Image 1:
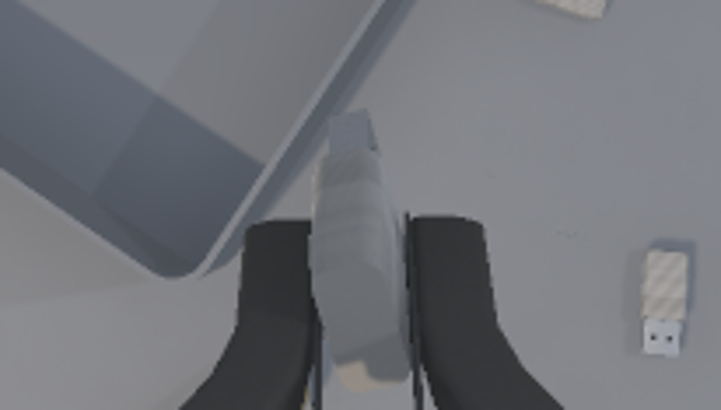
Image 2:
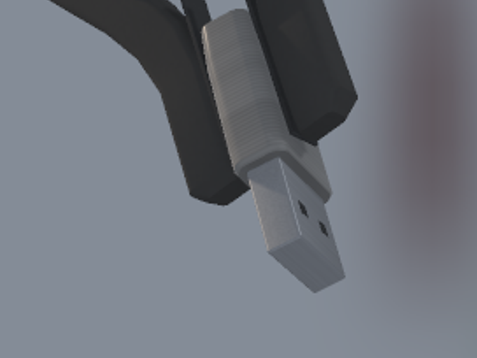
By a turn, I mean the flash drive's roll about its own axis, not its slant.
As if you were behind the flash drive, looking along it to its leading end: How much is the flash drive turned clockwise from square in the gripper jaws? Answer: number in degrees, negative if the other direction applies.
-13
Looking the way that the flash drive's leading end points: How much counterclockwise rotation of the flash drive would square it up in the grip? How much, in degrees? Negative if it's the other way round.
-13
